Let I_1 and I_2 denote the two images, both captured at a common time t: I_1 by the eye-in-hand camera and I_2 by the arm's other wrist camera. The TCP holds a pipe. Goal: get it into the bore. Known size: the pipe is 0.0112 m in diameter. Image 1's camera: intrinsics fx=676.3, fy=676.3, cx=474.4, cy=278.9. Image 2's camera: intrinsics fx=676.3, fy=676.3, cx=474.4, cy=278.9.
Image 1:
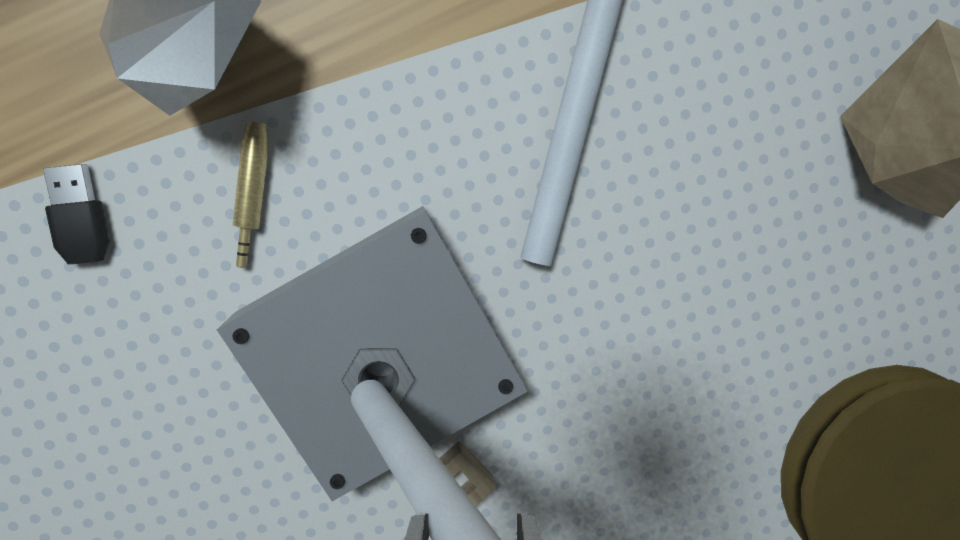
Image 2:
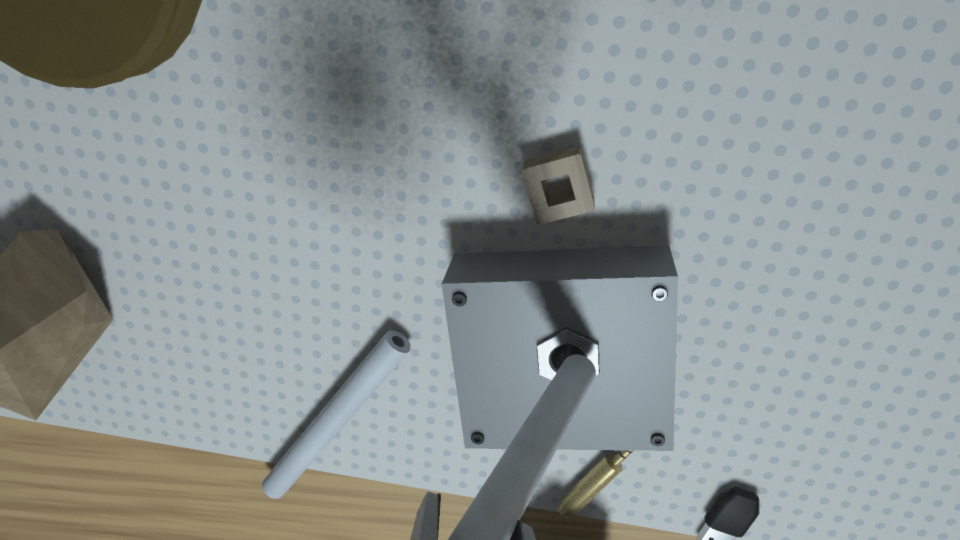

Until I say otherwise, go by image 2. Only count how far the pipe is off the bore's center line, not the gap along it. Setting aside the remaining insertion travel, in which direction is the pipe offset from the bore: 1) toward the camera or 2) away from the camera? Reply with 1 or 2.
1
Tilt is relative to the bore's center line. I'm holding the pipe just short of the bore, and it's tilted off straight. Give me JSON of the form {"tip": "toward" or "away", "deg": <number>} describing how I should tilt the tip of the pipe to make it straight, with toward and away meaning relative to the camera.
{"tip": "toward", "deg": 7}
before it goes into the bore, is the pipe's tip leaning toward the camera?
no
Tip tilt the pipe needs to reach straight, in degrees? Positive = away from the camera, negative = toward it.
-7°
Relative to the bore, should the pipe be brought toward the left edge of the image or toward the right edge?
It should be brought toward the left edge.
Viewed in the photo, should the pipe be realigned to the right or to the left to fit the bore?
Left
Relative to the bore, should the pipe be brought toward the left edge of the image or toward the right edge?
It should be brought toward the left edge.
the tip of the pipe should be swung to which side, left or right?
left
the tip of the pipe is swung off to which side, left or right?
right
